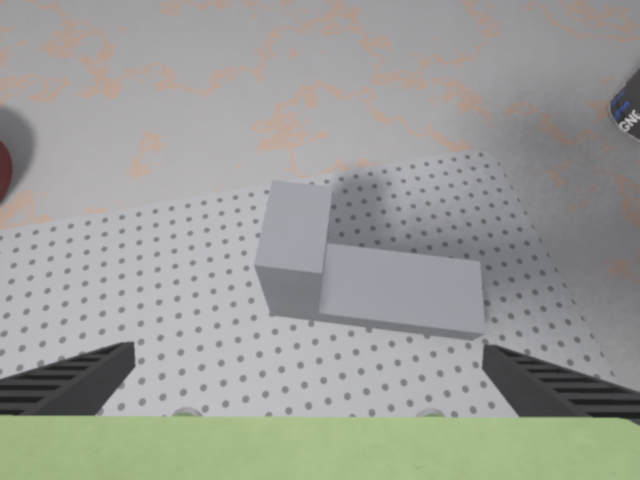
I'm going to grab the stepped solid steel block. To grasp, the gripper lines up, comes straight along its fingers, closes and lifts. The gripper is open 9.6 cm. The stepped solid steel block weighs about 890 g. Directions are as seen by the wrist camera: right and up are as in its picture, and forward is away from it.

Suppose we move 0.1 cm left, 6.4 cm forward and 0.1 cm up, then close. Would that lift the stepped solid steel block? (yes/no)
no
